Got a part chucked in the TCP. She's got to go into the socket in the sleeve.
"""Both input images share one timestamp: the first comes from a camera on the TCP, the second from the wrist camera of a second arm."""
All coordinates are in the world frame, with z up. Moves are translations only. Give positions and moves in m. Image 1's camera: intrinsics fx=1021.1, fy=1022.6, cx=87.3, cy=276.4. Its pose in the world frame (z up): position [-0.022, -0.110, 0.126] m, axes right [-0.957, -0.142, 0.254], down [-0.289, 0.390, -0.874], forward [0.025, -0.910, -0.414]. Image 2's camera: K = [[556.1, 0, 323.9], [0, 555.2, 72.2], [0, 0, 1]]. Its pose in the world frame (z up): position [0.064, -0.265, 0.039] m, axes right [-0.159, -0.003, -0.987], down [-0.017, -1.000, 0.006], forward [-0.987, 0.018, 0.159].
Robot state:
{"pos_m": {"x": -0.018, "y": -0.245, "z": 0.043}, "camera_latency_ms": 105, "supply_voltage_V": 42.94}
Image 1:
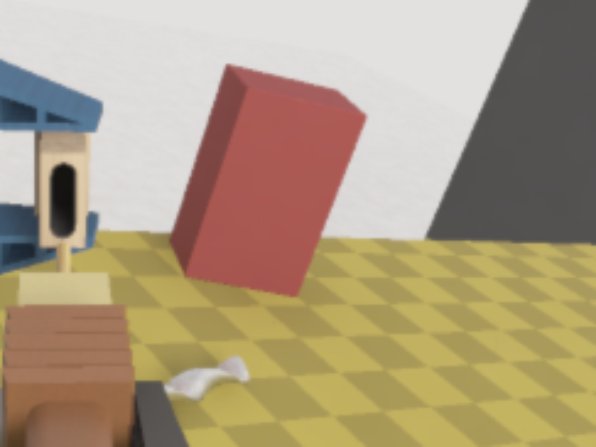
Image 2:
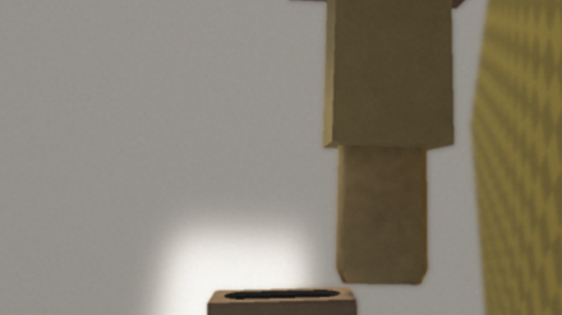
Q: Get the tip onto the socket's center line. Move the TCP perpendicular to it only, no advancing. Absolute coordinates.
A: {"x": -0.015, "y": -0.245, "z": 0.056}
